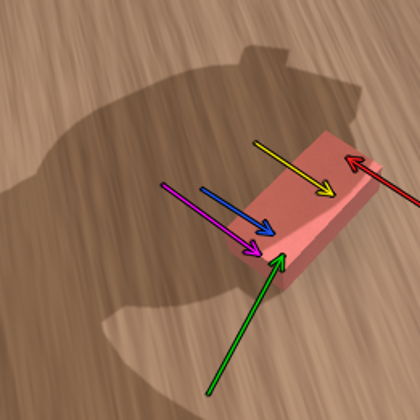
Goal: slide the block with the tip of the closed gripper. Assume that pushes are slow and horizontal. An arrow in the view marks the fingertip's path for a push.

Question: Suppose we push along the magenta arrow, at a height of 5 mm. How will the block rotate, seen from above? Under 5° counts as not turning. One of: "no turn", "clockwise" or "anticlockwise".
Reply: anticlockwise
